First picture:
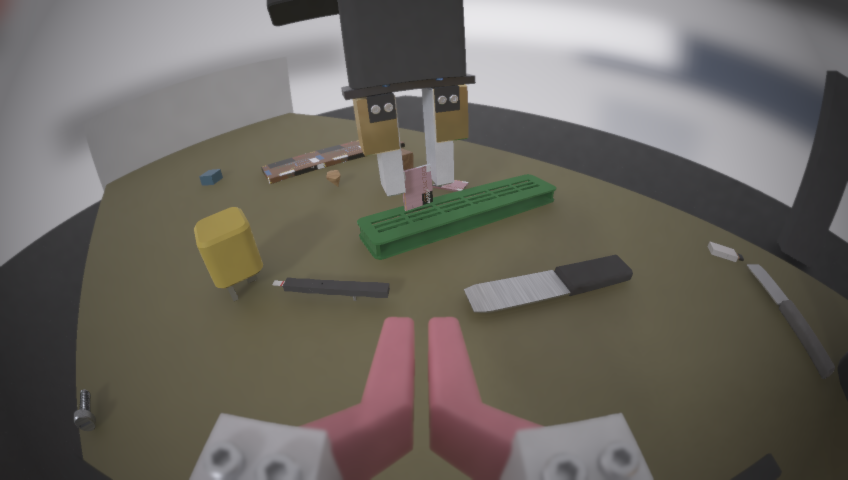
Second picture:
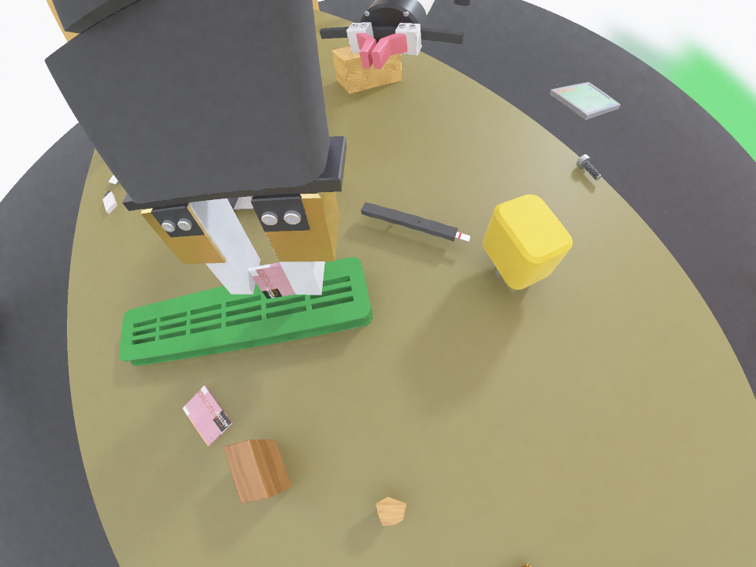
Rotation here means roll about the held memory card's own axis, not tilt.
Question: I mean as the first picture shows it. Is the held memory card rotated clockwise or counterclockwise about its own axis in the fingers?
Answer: counterclockwise
